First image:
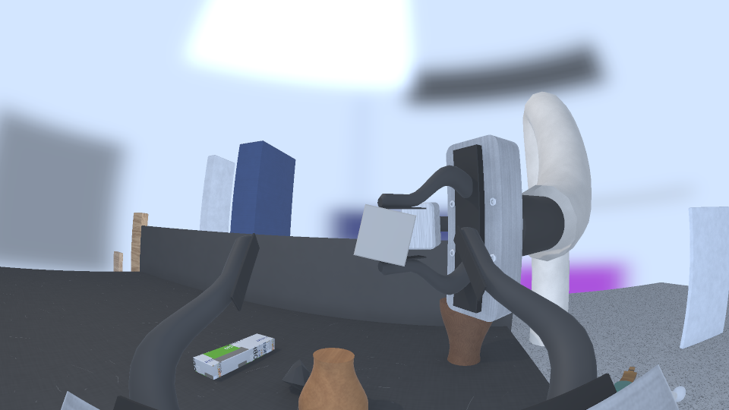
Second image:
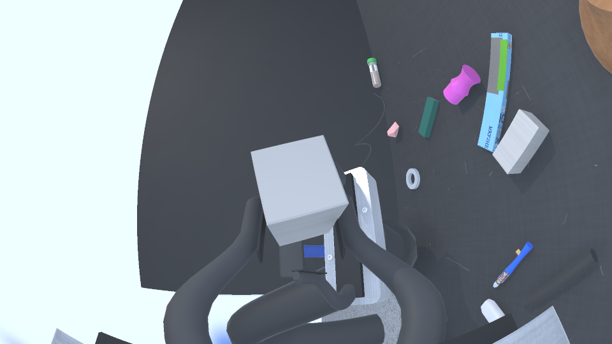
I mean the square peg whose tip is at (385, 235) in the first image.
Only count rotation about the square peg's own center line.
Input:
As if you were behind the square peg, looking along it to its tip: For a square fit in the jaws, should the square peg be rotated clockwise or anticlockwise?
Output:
clockwise
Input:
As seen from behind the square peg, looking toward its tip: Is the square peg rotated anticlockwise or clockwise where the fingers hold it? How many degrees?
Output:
anticlockwise, 13°
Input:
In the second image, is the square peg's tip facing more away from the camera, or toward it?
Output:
away
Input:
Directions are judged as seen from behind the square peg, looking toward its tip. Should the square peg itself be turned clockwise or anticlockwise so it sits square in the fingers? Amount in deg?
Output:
clockwise, 13°
